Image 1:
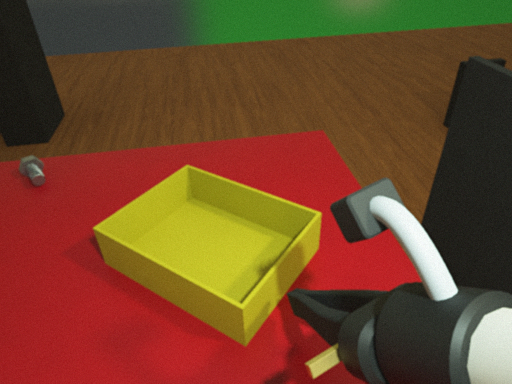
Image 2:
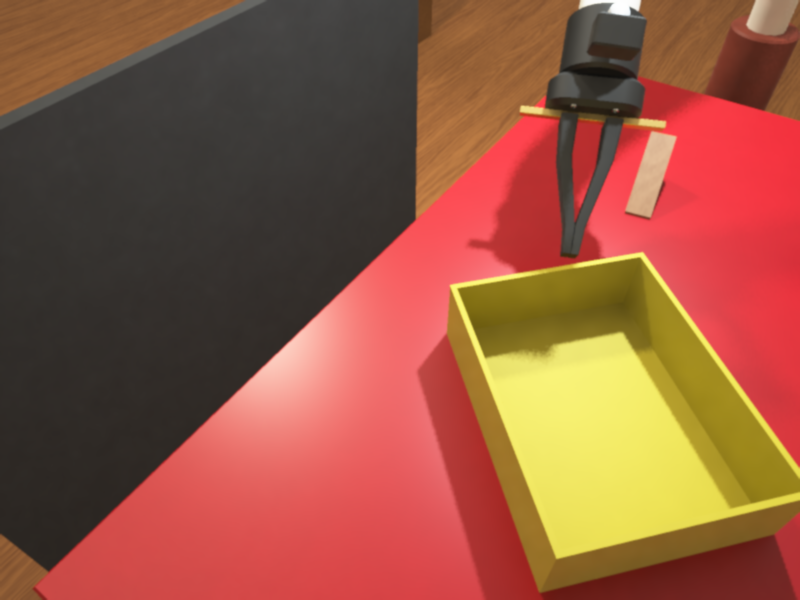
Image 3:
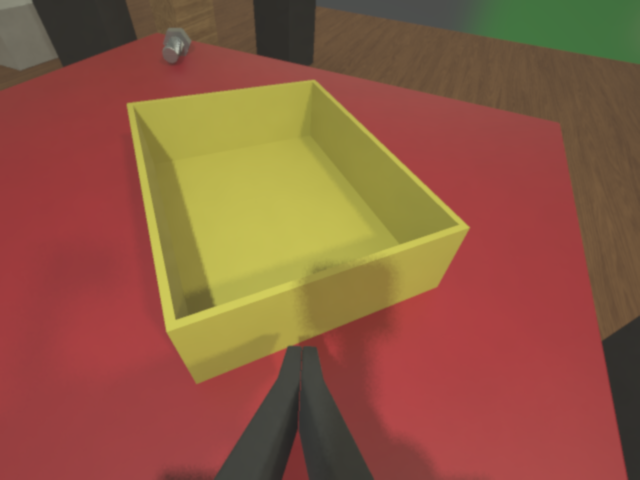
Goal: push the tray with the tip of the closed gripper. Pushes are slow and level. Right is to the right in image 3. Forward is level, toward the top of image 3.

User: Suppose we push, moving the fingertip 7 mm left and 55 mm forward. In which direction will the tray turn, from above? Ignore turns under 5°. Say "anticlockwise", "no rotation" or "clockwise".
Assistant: no rotation

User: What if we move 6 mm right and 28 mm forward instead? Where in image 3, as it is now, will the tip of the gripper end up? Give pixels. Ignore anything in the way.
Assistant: (314, 314)
